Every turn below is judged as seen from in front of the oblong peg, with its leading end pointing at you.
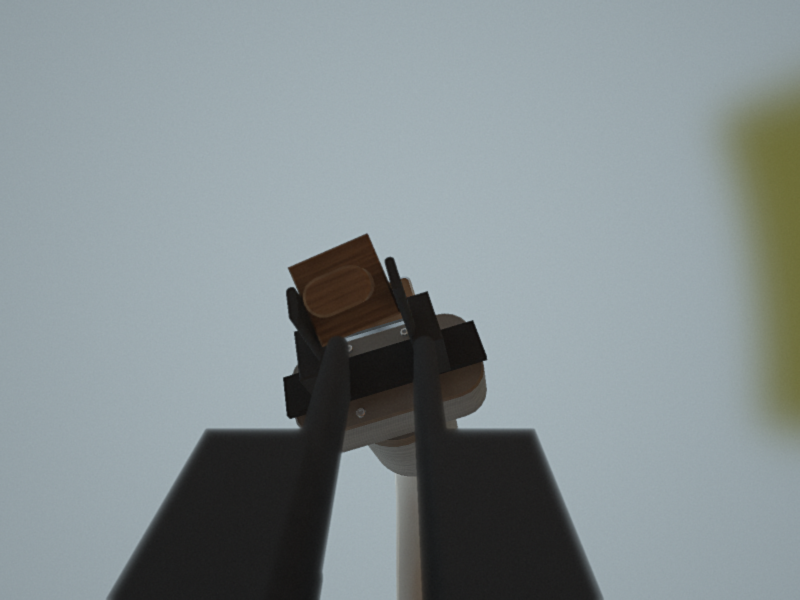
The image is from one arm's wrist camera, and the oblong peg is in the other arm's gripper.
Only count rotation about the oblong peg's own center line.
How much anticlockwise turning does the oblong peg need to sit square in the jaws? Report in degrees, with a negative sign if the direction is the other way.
-6.3

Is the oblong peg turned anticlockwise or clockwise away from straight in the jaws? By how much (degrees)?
6.3° anticlockwise
